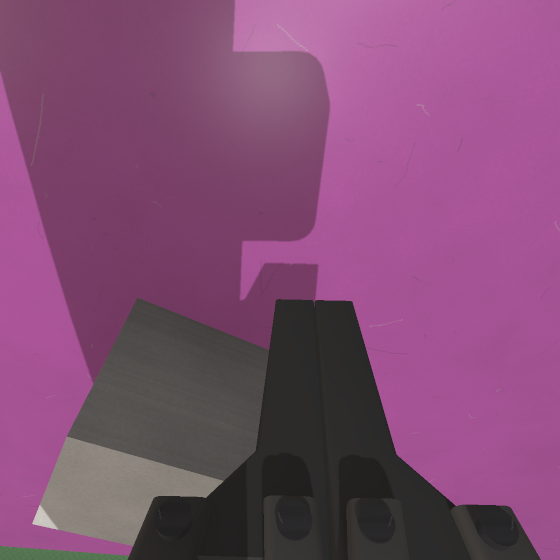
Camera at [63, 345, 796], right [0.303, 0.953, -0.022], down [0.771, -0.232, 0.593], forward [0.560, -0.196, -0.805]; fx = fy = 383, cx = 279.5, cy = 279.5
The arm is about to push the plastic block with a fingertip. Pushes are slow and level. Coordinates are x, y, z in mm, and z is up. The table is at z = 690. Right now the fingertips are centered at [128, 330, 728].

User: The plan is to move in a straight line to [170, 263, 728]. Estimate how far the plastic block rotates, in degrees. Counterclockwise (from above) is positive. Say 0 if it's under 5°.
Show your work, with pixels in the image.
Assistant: The push goes from [311, 336] to [152, 459].
In the image, it goes mostly left.
The center of mass is at [163, 429]. Projected to the push's height, it's at [155, 457].
The push's line passes through the center of mass.
Pushing left, through the center of mass, slides it with almost no turn.
Answer: 0

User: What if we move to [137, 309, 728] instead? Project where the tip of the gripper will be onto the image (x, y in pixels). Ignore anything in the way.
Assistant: [244, 374]

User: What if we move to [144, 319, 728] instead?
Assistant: [286, 383]

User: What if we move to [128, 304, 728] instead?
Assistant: [214, 356]

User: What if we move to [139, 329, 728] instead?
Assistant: [317, 364]

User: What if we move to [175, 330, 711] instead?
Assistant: [343, 394]

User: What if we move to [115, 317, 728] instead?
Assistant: [241, 306]
